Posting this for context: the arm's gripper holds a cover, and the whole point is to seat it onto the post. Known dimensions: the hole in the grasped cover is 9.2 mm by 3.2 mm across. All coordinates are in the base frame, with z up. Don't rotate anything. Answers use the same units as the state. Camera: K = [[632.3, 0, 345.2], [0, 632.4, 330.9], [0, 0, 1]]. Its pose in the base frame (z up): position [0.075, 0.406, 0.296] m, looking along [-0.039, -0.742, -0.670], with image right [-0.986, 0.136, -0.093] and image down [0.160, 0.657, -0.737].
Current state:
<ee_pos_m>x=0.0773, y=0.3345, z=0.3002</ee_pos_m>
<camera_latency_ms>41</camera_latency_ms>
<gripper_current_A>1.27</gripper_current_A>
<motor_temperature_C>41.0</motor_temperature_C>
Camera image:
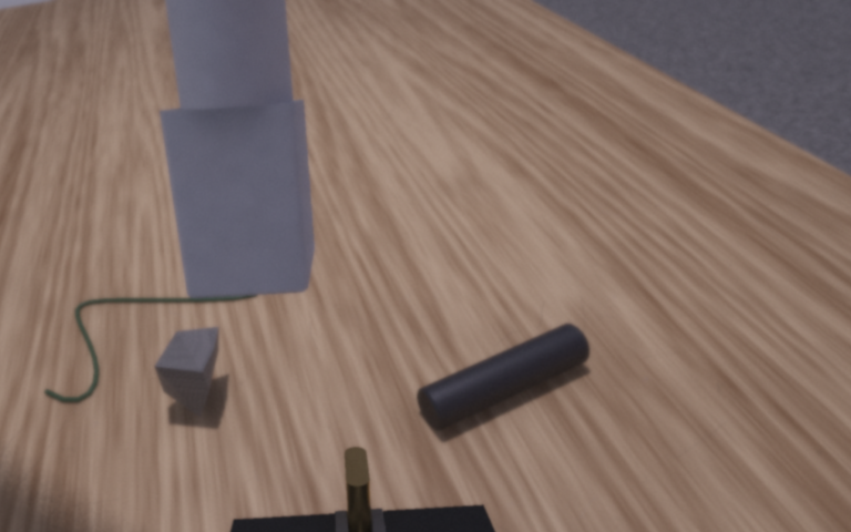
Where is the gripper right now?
x=0.0773, y=0.3345, z=0.3002
